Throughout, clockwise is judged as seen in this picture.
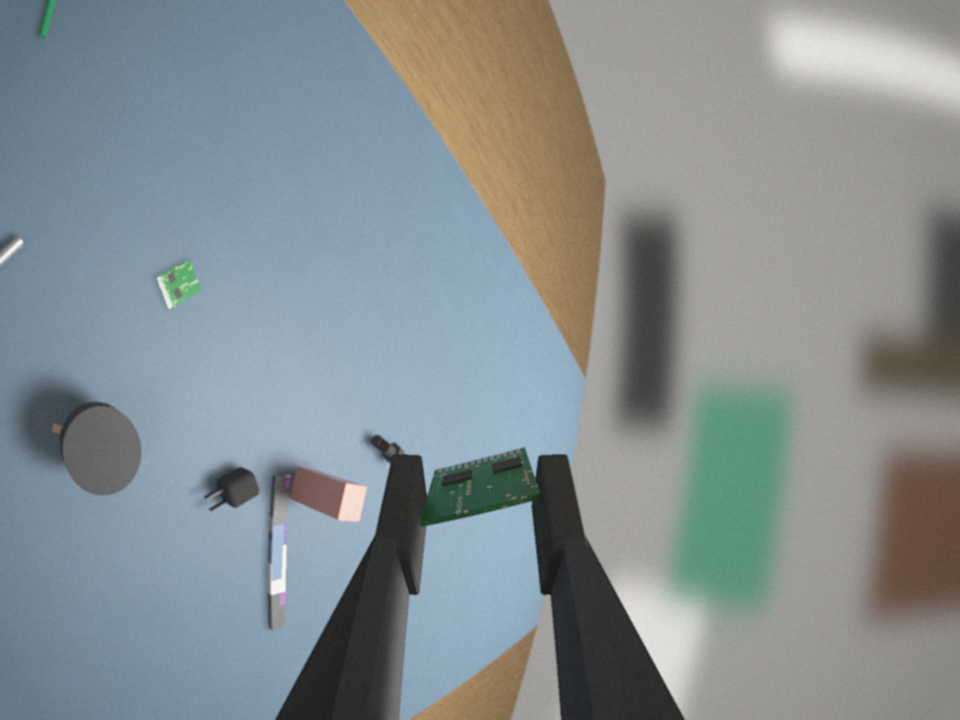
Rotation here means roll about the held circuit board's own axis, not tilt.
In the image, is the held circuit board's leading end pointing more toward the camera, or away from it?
Away

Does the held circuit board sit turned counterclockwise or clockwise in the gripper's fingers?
Counterclockwise

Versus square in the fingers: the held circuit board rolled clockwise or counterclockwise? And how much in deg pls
Counterclockwise, 15 degrees
